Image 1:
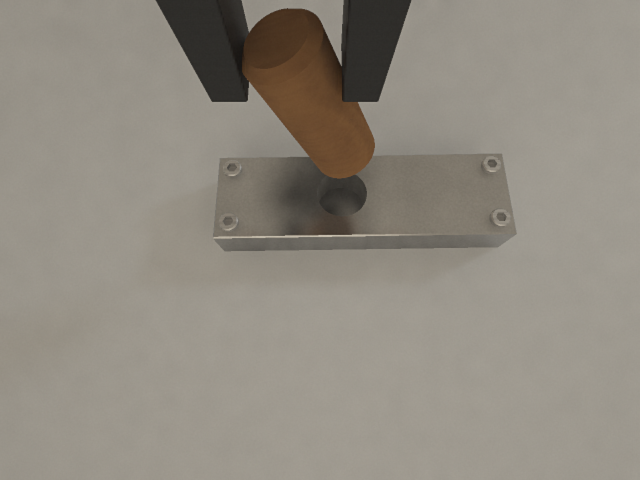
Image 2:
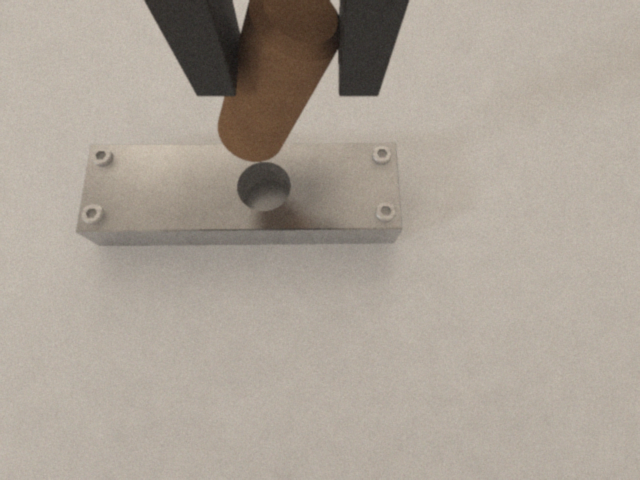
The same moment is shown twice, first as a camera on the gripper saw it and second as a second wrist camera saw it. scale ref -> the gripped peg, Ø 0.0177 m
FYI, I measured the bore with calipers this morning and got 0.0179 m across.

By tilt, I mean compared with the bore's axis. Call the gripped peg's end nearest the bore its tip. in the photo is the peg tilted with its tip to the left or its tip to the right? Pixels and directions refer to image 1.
right
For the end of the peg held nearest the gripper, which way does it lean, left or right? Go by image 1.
left
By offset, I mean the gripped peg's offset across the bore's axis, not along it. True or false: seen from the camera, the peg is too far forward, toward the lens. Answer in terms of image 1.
True
